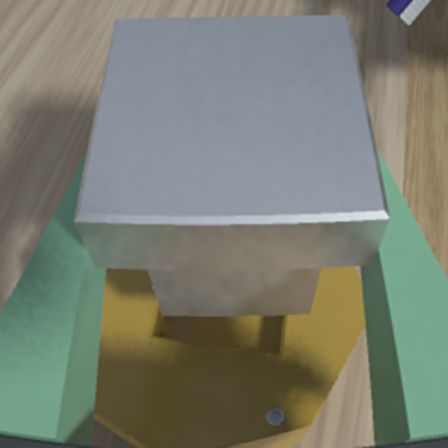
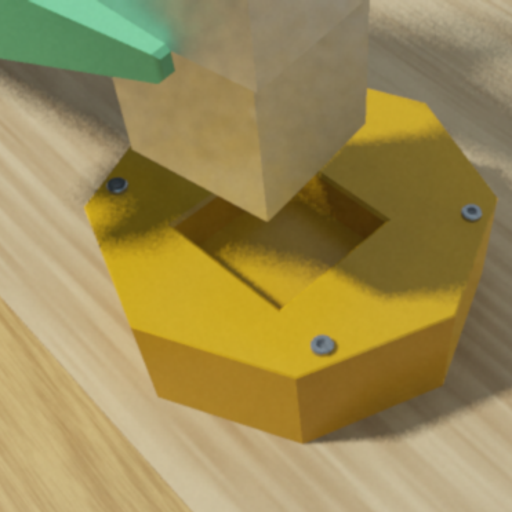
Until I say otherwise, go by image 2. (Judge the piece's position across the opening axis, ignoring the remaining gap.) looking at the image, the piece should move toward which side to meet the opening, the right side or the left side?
the right side
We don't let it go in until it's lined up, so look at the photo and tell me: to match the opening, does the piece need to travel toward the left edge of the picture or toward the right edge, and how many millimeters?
Toward the right edge, 4.4 mm
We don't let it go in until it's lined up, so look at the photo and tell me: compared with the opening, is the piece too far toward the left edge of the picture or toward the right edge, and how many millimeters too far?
Toward the left edge, 4.4 mm
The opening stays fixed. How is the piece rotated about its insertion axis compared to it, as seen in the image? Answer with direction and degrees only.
counterclockwise 9 degrees
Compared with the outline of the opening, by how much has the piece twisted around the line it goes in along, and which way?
Anticlockwise, 9°.
